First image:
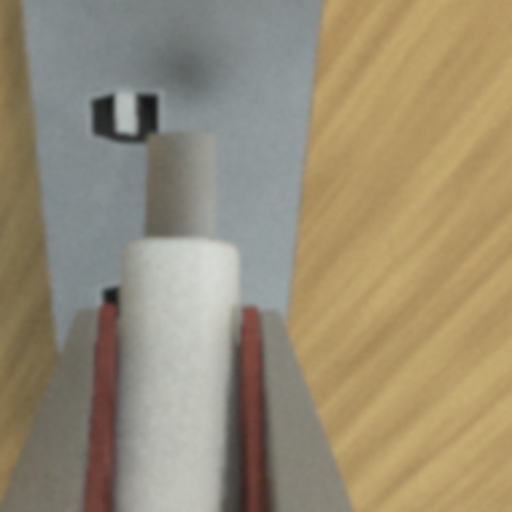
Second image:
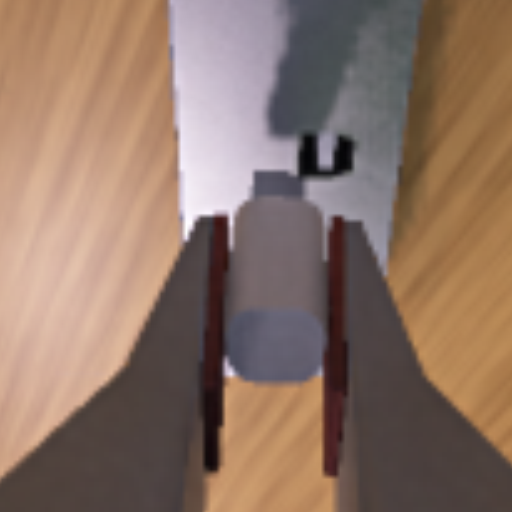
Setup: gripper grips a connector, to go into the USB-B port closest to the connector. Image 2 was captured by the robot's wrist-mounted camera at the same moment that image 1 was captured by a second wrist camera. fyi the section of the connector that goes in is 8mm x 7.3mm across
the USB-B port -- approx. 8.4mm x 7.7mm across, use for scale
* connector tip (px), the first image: (181, 143)
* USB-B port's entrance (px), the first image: (125, 118)
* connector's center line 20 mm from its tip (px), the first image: (178, 330)
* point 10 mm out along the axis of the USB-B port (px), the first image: (117, 185)
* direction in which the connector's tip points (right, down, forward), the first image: [0.01, -0.87, 0.49]
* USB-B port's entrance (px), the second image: (326, 155)
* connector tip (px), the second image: (279, 197)
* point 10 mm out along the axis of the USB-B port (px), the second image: (329, 206)
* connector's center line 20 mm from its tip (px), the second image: (277, 259)
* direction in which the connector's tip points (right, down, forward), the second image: [0.02, -0.49, 0.87]
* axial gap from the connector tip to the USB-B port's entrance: 6 mm
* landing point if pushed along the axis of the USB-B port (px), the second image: (278, 168)
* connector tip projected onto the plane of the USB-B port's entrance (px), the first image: (183, 105)

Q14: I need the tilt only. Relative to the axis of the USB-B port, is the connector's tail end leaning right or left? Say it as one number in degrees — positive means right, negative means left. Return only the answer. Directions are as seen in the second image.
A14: 0

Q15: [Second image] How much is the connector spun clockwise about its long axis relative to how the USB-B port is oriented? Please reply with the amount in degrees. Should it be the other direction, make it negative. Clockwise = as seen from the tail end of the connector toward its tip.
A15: 0

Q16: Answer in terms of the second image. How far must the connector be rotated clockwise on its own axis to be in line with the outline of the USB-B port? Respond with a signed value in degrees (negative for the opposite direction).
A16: 0

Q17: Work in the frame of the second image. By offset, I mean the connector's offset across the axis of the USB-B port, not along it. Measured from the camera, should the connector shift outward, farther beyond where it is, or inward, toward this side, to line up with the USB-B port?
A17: Inward

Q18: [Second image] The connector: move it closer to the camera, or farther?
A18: Closer

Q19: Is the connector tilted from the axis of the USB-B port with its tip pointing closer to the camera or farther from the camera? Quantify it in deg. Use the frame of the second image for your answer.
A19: 22 degrees farther

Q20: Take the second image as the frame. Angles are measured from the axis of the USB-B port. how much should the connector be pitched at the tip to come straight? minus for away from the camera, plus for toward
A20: +22°

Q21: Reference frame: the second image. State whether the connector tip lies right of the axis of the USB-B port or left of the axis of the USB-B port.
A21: left

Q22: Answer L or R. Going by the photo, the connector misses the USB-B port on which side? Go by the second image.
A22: L

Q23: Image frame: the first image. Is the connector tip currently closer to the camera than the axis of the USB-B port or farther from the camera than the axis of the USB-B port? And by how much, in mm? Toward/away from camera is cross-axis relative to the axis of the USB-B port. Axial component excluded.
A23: 3 mm closer

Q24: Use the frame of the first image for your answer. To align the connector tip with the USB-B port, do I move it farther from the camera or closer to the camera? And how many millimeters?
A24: 3 mm farther
